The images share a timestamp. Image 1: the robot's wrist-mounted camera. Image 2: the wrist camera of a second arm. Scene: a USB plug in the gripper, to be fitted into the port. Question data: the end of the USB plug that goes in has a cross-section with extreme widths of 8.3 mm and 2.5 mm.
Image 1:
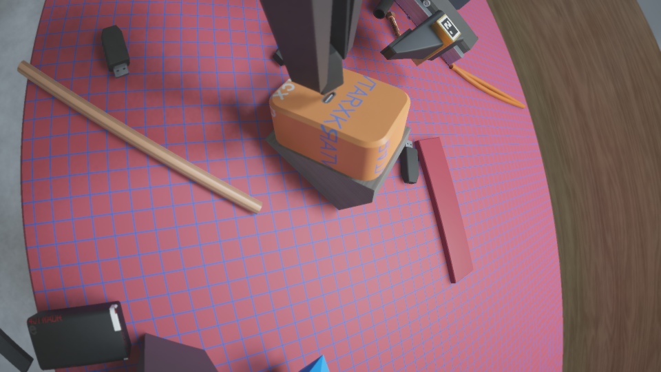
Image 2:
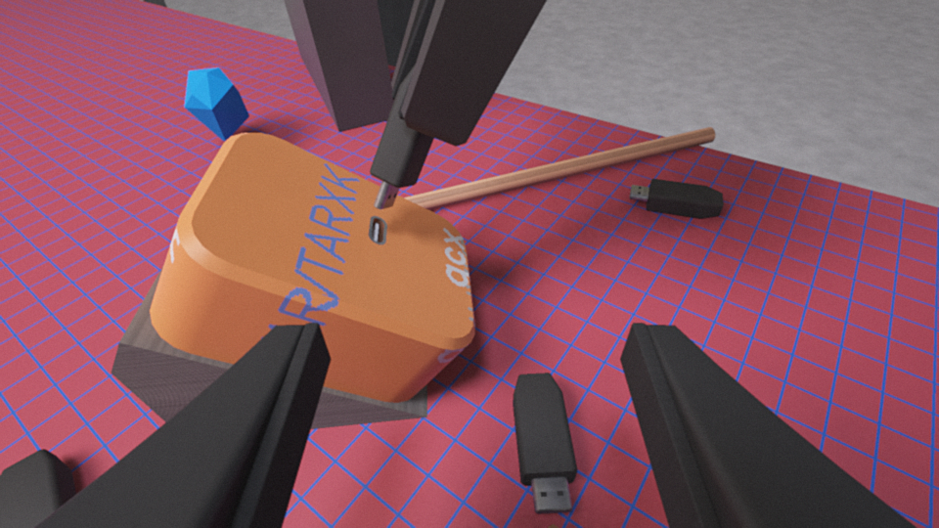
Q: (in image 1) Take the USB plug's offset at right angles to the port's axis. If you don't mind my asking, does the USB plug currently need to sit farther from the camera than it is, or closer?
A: farther
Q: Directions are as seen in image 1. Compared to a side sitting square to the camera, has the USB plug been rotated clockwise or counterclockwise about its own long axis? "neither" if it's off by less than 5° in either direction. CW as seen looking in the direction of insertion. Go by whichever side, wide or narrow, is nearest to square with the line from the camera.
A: Counterclockwise
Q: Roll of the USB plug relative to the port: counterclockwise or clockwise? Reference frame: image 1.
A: Clockwise
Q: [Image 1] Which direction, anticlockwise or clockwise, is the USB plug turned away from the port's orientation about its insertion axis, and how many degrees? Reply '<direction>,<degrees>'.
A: clockwise,30
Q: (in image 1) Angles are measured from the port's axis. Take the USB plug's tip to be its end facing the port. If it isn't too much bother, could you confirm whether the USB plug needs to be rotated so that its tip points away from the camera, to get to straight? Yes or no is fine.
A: No
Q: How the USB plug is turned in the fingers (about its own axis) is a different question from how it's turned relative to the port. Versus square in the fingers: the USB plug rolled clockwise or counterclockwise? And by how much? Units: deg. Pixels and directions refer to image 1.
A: Clockwise, 32°
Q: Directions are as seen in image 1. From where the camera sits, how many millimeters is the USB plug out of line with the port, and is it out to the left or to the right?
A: 1 mm, to the right
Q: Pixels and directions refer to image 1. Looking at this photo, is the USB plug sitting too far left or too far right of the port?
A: It's sitting too far right.
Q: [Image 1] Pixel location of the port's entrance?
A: [328, 97]
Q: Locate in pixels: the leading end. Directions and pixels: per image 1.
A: [330, 91]
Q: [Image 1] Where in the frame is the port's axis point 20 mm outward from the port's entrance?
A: [328, 65]
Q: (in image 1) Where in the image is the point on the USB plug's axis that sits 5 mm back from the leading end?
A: [329, 86]
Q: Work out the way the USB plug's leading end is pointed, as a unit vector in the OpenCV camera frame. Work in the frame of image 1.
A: [0.07, 0.21, 0.97]
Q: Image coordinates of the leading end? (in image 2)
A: [383, 206]
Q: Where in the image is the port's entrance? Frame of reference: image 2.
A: [378, 230]
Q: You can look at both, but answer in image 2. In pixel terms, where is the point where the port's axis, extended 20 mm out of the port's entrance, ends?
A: [418, 170]
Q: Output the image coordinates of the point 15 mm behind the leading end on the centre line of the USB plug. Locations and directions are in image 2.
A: [405, 147]
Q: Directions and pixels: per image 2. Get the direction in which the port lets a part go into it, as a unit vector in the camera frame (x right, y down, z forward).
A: [-0.57, 0.62, 0.54]
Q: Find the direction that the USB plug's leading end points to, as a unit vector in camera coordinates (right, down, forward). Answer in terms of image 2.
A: [-0.40, 0.86, 0.31]
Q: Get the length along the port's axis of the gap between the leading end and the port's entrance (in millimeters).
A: 6 mm
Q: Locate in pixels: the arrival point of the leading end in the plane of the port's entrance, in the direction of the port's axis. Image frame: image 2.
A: [372, 223]
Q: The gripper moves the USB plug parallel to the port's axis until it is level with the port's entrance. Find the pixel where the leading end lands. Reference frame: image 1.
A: [330, 100]
